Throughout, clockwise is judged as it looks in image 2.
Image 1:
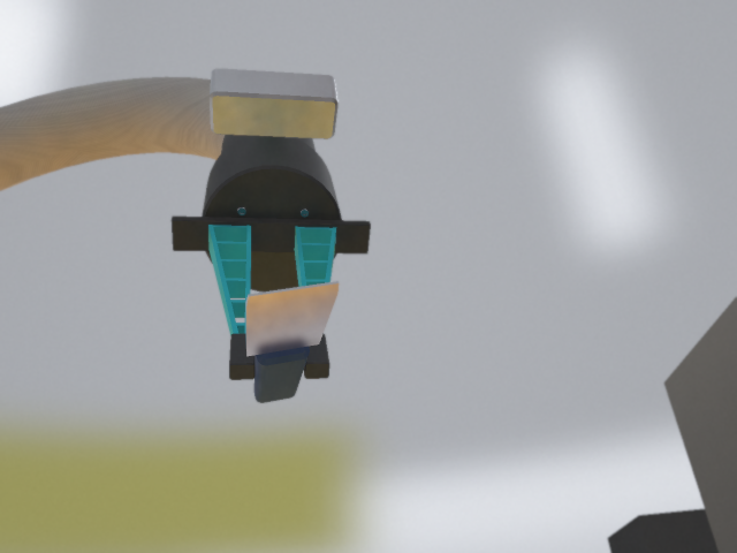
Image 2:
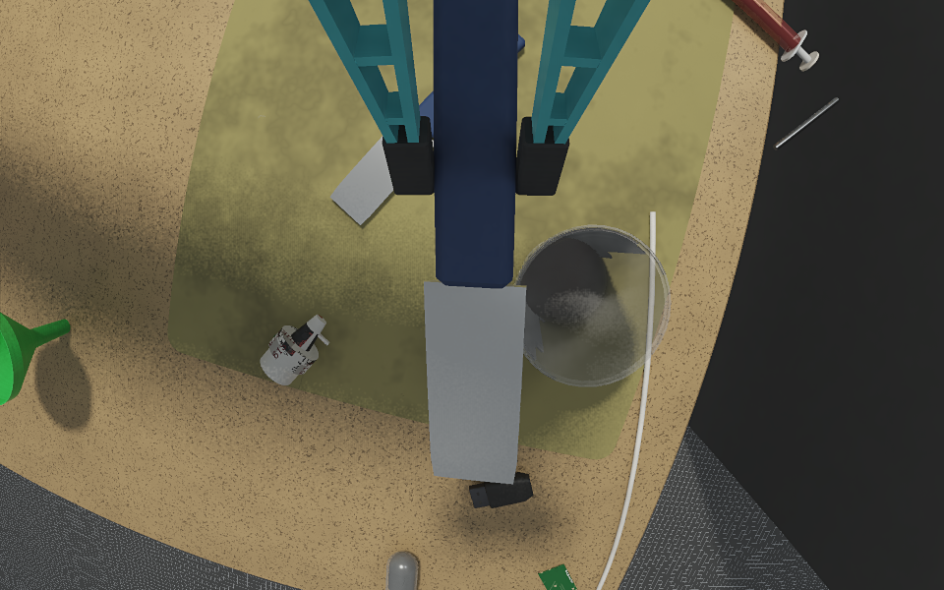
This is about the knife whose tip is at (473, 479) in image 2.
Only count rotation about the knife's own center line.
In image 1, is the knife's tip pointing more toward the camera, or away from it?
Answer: toward

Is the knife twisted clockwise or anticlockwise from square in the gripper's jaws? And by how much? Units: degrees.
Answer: 9° clockwise
